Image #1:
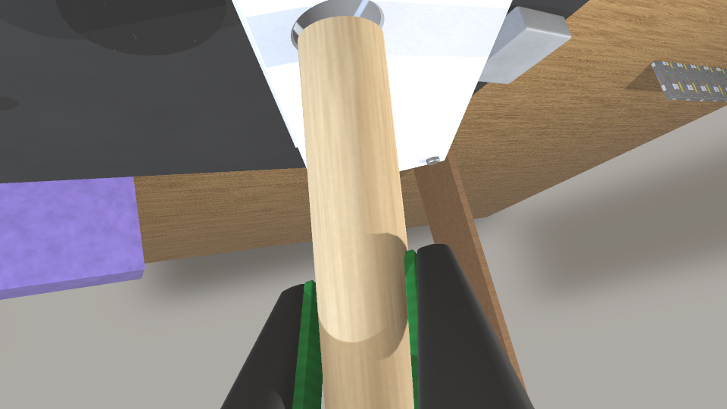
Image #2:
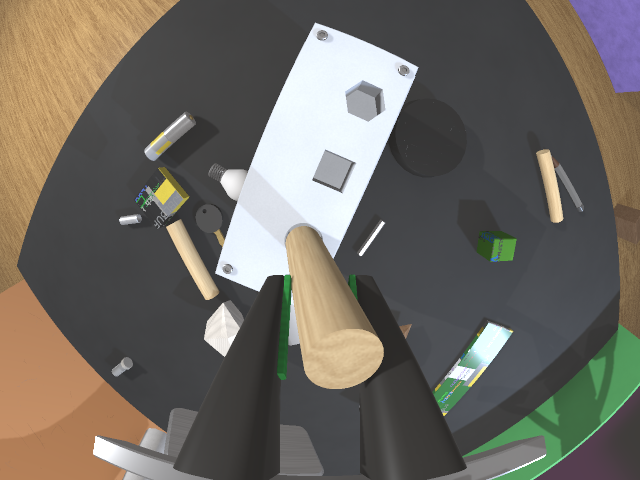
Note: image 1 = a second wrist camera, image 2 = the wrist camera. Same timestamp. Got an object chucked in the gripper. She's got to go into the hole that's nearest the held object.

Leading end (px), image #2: [303, 243]
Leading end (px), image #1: [340, 41]
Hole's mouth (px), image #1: [338, 30]
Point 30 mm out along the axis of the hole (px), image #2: [298, 268]
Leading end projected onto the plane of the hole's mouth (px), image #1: [338, 30]
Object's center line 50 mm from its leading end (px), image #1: [368, 330]
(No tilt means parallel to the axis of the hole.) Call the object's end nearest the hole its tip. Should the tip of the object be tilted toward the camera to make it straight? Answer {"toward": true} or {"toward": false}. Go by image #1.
{"toward": false}
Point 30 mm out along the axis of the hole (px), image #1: [379, 186]
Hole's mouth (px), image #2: [303, 241]
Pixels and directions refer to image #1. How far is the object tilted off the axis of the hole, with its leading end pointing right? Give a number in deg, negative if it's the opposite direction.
+9
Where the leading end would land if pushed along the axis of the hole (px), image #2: [303, 241]
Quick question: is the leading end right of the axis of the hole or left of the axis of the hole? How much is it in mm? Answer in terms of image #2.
0.0 mm
